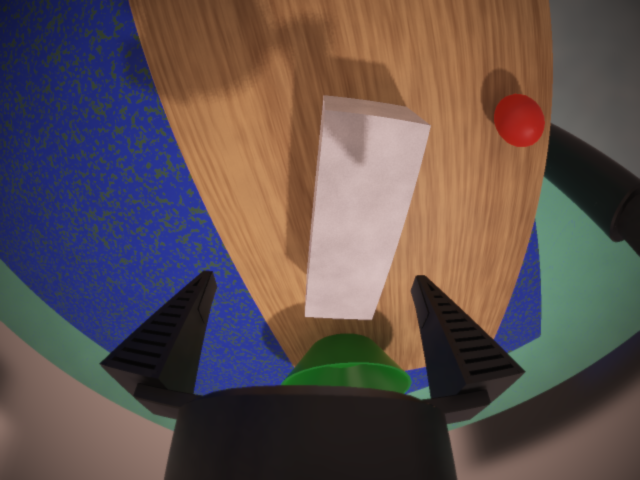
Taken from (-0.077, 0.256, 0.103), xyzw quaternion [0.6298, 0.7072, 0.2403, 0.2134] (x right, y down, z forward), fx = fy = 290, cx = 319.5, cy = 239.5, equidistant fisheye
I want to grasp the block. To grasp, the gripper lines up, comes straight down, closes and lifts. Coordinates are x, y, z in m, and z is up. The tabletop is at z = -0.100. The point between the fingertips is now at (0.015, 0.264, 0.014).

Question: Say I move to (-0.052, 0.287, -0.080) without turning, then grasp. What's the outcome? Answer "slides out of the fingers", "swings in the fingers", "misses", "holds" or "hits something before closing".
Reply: slides out of the fingers

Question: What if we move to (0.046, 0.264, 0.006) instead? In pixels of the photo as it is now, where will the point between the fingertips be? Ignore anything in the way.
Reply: (308, 312)

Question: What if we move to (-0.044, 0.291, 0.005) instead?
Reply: (403, 156)

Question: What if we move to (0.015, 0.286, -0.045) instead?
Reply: (351, 215)

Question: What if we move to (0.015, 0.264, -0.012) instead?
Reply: (314, 246)

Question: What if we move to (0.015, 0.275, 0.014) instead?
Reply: (337, 284)

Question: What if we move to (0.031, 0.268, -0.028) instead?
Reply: (318, 250)

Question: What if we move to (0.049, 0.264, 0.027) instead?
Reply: (306, 347)

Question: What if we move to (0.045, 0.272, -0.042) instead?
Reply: (322, 253)
